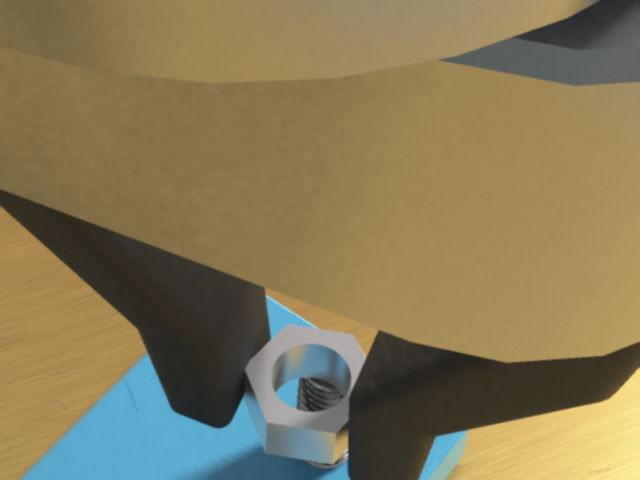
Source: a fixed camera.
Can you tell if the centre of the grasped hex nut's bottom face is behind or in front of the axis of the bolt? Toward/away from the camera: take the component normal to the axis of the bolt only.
in front
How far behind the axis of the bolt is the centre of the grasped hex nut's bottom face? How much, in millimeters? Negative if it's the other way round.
-8.5
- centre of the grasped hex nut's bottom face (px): (308, 410)
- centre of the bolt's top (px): (333, 361)
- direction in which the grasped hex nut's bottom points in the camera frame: [-0.05, 0.62, 0.78]
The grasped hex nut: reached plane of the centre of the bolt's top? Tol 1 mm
yes
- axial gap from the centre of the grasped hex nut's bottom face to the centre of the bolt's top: 0.2 mm
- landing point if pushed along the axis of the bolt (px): (308, 410)
